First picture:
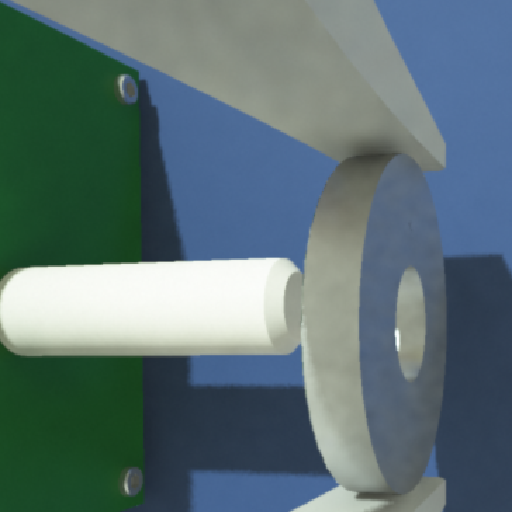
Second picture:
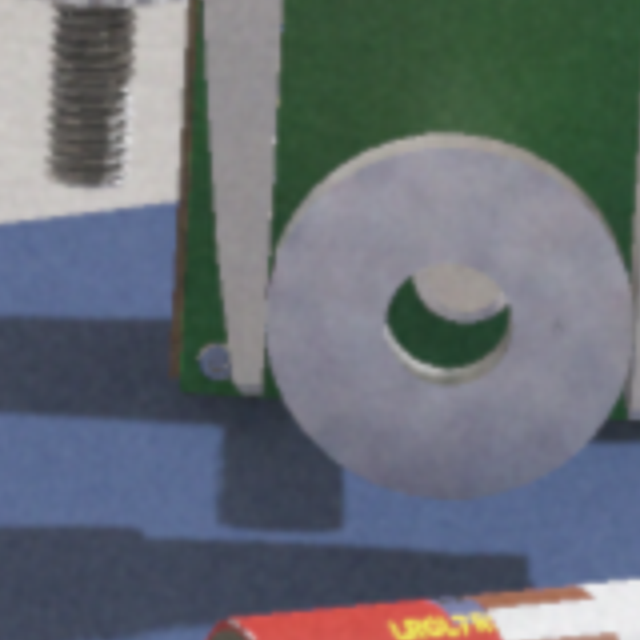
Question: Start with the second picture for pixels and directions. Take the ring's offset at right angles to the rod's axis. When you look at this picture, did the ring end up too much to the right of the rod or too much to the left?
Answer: left
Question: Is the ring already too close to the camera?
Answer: No
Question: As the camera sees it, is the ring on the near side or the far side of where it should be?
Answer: the far side
